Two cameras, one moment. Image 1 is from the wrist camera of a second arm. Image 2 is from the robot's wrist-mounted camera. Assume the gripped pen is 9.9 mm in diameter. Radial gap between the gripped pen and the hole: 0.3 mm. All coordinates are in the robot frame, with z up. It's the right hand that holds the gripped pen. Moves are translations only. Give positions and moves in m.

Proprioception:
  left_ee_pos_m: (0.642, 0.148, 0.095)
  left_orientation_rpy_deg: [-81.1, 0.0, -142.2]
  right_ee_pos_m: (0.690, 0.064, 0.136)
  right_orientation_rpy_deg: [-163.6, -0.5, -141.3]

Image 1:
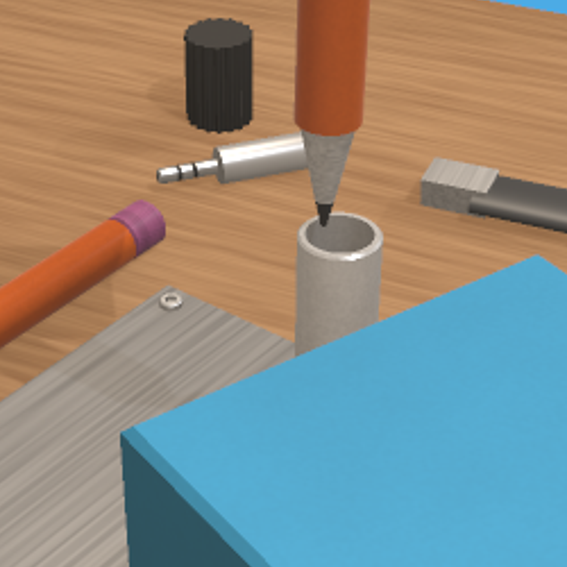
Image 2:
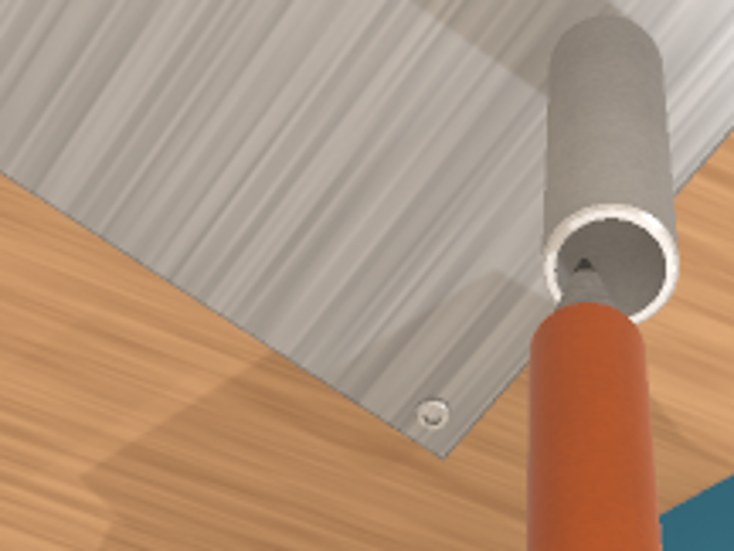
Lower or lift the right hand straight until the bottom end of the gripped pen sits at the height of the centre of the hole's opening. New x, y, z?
(0.690, 0.064, 0.135)
